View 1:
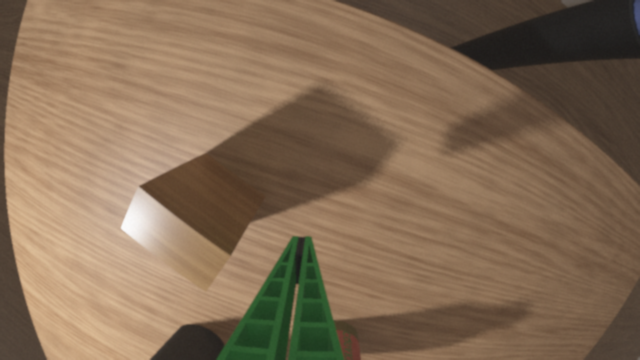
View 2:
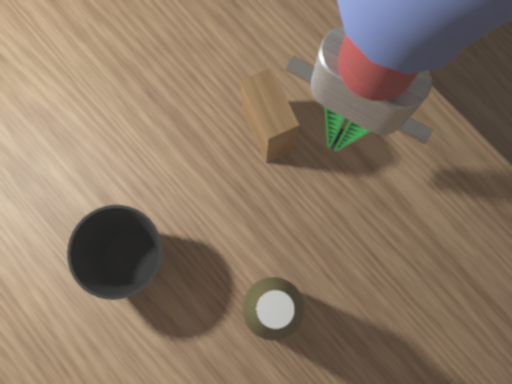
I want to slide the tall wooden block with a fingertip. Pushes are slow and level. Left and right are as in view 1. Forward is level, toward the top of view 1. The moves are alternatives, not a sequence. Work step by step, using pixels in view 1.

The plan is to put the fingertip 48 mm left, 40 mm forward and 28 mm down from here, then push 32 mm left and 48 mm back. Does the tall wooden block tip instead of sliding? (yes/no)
Center of mass: [203, 210]
Path: [222, 163] to [185, 235]
The push is 70 mm up, and the edge of the base is 16 mm past the center of mass.
Tipping takes table friction over about 0.2, and most tables have more.
Answer: yes

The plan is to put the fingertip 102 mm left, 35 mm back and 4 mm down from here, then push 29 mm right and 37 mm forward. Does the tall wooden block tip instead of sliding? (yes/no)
Center of mass: [203, 210]
Path: [149, 285] to [175, 237]
The push is 94 mm up, and the edge of the base is 16 mm past the center of mass.
Tipping takes table friction over about 0.2, and most tables have more.
Answer: yes
